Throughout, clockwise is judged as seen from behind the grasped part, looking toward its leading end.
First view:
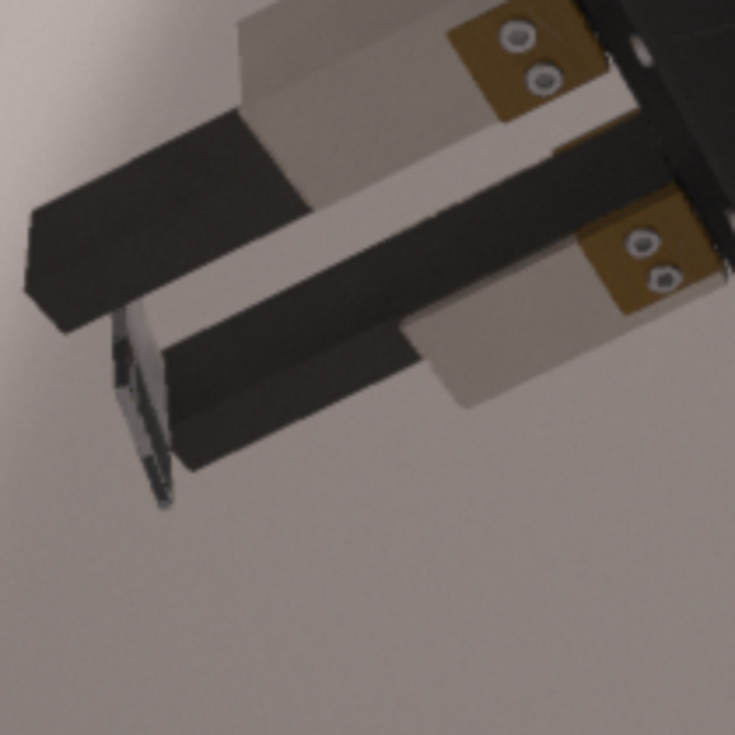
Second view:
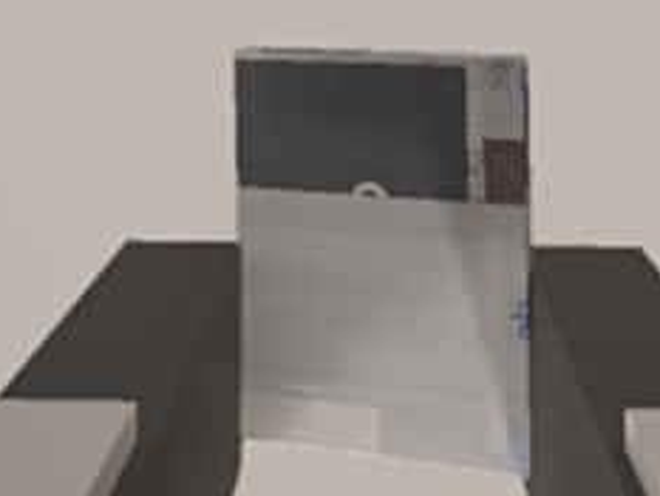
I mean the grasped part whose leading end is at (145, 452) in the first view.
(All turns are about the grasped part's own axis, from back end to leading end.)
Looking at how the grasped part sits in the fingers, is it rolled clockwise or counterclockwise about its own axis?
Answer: counterclockwise
